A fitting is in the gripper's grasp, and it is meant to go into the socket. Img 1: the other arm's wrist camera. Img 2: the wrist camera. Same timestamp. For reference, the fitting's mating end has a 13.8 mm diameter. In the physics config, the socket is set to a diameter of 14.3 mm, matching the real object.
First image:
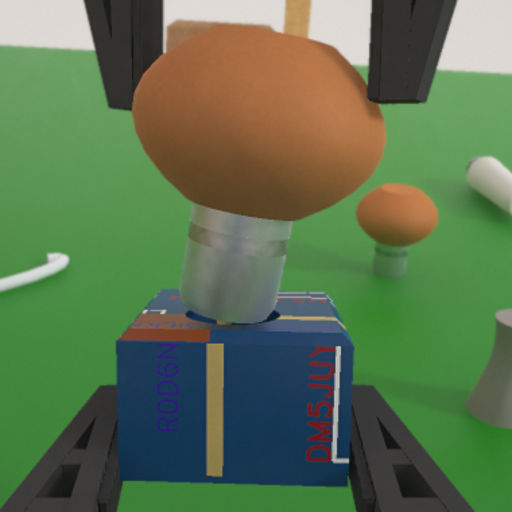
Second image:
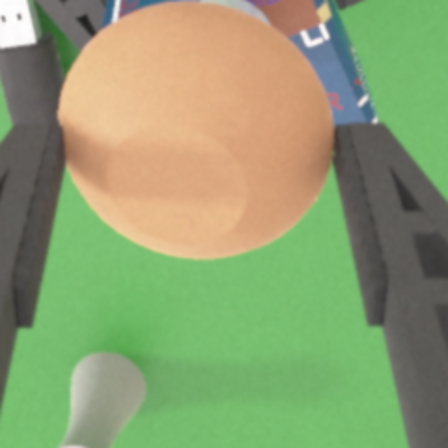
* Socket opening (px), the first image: (232, 314)
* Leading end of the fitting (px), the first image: (225, 308)
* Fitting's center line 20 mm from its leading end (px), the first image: (251, 167)
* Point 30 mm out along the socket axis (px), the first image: (235, 107)
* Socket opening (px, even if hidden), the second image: (238, 61)
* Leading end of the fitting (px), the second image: (228, 34)
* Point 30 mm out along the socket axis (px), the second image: (247, 184)
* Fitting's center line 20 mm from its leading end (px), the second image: (203, 107)
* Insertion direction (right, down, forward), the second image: [0.00, -0.43, 0.90]
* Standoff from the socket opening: 2.0 mm
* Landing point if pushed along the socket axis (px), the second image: (227, 27)
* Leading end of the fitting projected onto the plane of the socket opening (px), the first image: (225, 322)

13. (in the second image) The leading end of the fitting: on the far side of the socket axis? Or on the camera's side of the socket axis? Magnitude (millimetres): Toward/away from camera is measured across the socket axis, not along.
5.6 mm to the camera's side

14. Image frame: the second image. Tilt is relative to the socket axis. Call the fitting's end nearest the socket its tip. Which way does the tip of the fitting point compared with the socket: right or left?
Right

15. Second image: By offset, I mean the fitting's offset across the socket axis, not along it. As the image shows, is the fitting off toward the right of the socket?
No

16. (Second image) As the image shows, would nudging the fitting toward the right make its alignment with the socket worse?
No
